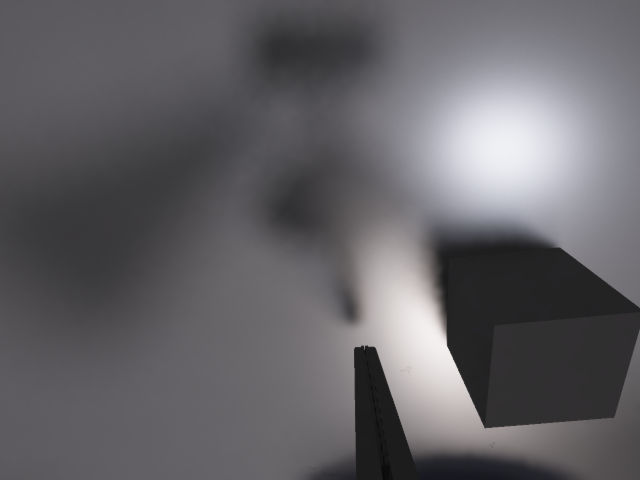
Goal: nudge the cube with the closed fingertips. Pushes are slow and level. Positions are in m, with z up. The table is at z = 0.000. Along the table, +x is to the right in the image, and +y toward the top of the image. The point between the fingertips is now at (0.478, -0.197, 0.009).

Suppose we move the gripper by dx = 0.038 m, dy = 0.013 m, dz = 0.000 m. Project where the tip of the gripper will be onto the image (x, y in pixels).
(506, 316)

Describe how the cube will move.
It slides along with almost no turn.

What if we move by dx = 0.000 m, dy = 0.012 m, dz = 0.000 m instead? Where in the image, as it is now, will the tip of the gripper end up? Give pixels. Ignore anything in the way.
(366, 318)
